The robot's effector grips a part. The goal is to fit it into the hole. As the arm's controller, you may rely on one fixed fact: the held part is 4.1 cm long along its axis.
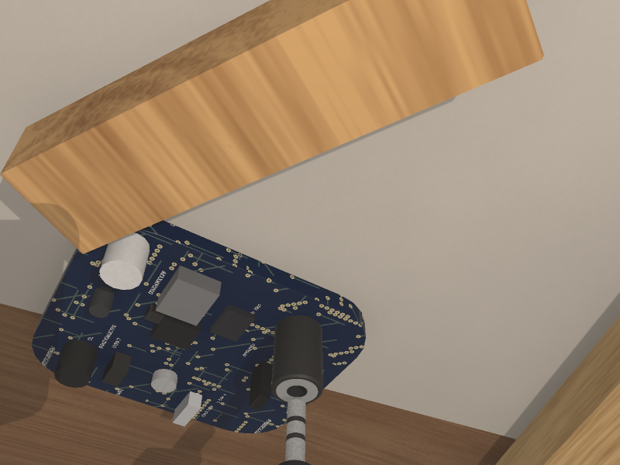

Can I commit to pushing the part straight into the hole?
Yes. It's lined up and straight, so slide it straight in.
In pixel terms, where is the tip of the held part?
x=296, y=401
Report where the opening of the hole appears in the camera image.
x=297, y=391
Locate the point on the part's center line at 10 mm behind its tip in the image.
x=295, y=449
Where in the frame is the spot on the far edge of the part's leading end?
x=296, y=405
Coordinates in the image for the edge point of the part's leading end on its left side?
x=290, y=401
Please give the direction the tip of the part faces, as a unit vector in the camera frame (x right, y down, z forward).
[0.01, -0.68, 0.73]
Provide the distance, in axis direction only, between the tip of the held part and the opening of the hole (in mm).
2.4 mm
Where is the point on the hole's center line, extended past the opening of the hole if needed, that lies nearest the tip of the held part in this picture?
x=296, y=401
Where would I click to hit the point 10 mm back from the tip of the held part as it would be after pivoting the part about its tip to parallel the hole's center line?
x=295, y=449
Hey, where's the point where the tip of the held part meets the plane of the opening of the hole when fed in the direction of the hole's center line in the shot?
x=297, y=391
